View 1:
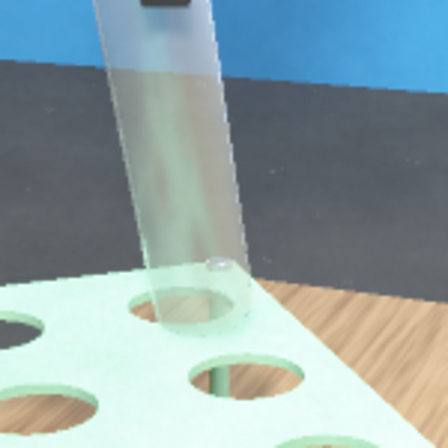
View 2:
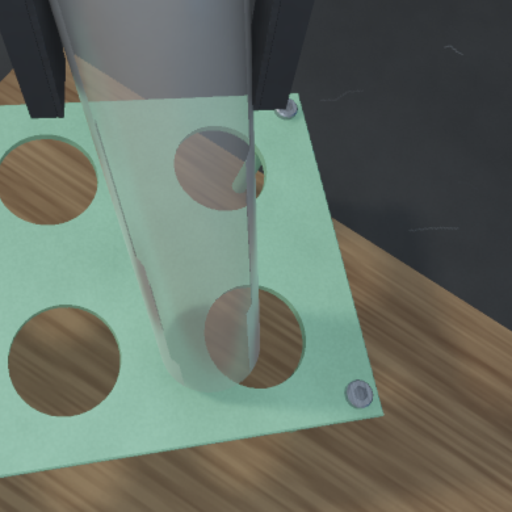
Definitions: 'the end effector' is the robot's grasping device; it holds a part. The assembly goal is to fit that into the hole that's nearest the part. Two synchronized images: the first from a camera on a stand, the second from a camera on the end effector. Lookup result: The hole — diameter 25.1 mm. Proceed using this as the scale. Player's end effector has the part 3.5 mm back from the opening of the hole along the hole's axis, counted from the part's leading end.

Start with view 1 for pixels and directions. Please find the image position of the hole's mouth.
[180, 305]

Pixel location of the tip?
[205, 308]

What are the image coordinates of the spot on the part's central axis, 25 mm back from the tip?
[190, 221]

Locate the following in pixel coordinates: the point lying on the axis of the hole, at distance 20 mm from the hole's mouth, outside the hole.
[179, 225]

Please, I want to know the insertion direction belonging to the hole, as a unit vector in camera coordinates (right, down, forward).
[-0.06, 0.94, 0.34]

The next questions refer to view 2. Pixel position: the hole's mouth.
[255, 335]

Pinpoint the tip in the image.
[210, 345]

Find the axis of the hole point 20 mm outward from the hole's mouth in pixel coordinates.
[281, 311]

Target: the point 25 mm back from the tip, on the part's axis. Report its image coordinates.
[201, 295]

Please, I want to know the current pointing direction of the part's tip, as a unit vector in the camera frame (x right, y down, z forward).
[0.10, 0.57, 0.81]

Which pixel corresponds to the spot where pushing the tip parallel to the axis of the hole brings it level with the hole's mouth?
[206, 348]

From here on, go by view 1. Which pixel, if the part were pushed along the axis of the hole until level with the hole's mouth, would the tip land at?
[205, 322]

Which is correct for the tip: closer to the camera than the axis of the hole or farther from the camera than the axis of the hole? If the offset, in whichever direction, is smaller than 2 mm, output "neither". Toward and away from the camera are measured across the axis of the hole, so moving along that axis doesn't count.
closer

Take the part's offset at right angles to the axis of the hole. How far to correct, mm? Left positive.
5.6 mm

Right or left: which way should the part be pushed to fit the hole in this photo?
It should be pushed to the left.

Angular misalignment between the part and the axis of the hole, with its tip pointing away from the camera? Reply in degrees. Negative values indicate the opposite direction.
17.7

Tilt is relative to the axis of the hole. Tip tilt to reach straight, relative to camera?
17.7° toward the camera.
